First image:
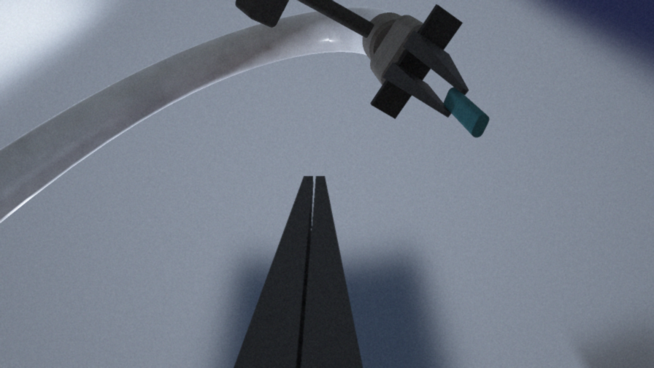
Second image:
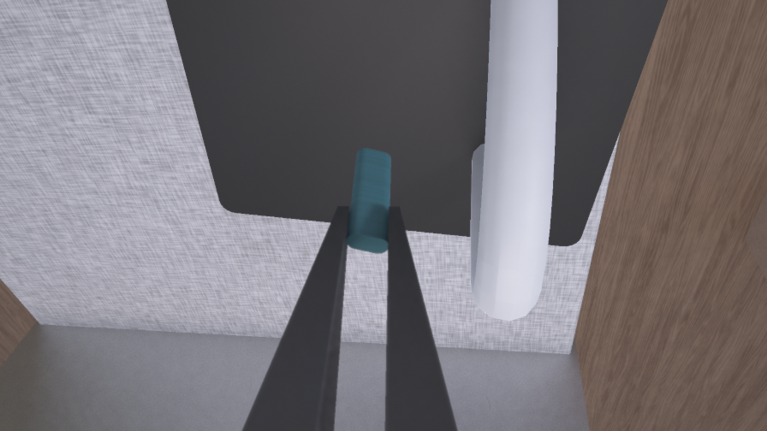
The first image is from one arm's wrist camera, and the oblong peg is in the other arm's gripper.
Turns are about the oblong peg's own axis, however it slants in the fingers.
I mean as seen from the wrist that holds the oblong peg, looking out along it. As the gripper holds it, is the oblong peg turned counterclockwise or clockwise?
clockwise
